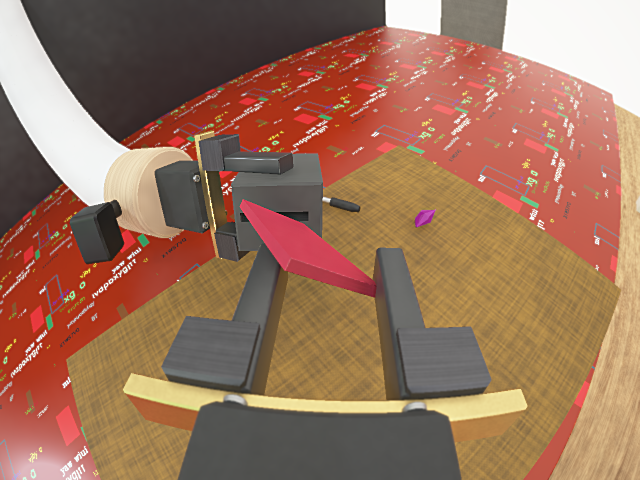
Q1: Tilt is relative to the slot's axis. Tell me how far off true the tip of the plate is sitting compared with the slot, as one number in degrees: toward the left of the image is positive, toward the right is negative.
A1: 18°
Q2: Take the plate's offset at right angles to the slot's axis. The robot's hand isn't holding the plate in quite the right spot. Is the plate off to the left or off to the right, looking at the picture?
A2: It's off to the left.
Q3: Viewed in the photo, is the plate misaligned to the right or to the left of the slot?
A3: Left
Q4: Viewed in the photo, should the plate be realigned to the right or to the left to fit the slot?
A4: Right
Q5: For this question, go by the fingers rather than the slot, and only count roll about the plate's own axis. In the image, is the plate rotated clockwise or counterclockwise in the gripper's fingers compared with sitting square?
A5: clockwise
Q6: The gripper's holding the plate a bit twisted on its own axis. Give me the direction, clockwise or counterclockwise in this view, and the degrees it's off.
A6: Clockwise, 27°
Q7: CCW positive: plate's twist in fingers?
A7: -27°
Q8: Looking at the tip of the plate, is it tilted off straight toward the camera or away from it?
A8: Away
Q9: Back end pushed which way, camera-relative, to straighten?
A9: Away from the camera.
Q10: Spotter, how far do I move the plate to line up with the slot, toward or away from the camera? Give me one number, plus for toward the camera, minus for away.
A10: -4 mm
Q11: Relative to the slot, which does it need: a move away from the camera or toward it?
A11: away
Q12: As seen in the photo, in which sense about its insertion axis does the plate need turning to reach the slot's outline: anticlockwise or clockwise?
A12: anticlockwise
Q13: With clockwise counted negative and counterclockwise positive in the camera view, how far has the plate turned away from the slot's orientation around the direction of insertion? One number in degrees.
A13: -29°
